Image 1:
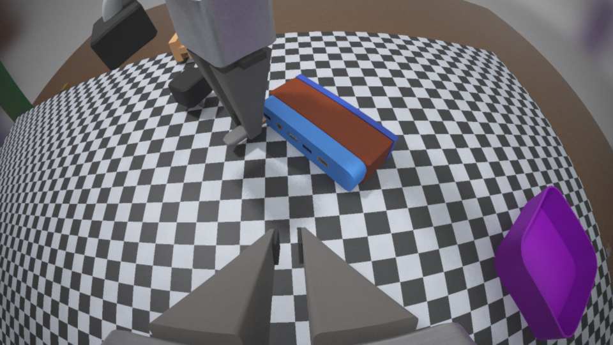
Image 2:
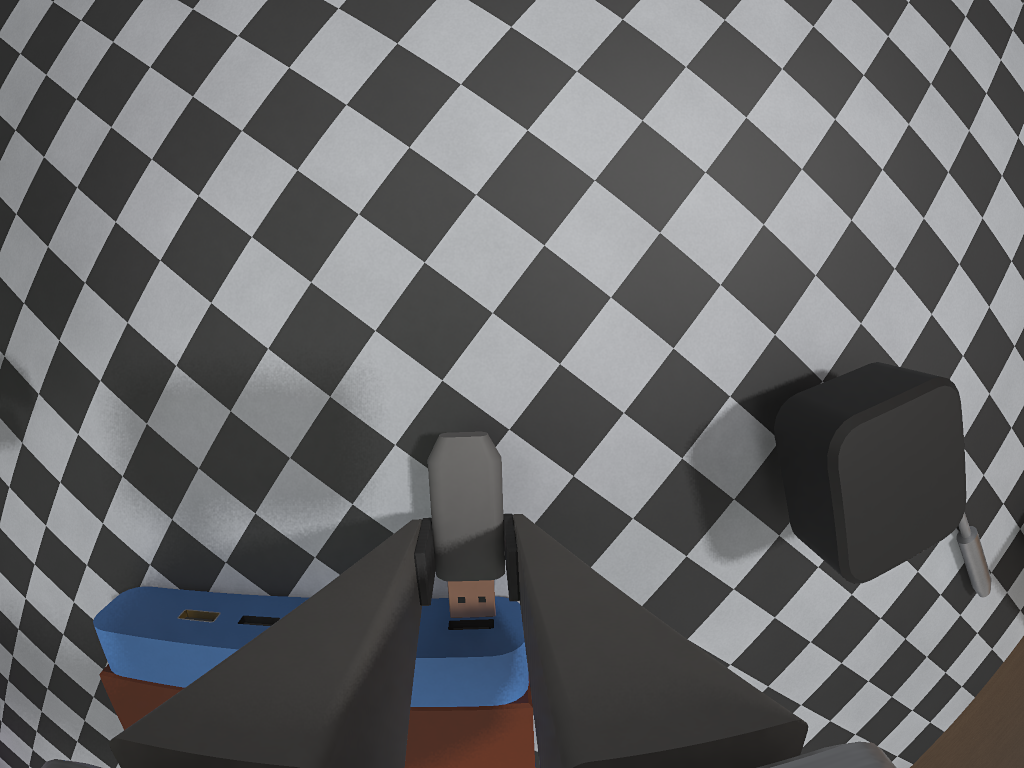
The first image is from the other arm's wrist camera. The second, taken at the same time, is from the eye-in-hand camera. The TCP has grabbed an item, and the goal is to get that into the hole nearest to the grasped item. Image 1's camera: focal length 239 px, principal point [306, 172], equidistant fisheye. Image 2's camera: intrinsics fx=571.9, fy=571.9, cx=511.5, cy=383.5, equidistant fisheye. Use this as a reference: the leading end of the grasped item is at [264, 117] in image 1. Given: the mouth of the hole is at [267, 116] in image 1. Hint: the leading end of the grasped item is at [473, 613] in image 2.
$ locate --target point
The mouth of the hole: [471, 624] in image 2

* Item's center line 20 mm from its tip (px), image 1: [248, 127]
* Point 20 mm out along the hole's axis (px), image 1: [252, 126]
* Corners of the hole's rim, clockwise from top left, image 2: [449, 620], [494, 619], [494, 628], [447, 630]
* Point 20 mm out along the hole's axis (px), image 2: [465, 560]
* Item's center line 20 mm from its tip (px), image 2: [469, 547]
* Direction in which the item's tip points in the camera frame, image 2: [0.02, 0.99, 0.16]
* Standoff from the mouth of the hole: 3.8 mm
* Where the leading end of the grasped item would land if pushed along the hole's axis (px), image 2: [474, 625]
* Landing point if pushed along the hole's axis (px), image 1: [266, 116]
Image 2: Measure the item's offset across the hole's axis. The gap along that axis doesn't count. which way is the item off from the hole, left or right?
right
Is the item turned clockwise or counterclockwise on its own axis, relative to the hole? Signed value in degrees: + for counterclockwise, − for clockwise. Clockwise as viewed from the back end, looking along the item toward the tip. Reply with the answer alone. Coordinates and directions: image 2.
2
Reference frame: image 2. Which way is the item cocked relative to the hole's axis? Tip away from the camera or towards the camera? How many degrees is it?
0°
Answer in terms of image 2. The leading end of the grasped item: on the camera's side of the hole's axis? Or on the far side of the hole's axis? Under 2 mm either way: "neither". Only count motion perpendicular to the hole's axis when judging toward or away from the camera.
neither
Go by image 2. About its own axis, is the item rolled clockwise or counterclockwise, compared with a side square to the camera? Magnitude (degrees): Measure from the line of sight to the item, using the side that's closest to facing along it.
2° clockwise
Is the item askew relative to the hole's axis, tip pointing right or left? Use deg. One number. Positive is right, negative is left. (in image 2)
-1
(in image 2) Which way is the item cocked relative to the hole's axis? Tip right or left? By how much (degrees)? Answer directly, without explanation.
1° left
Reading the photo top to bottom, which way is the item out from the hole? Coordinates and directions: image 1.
Toward the top
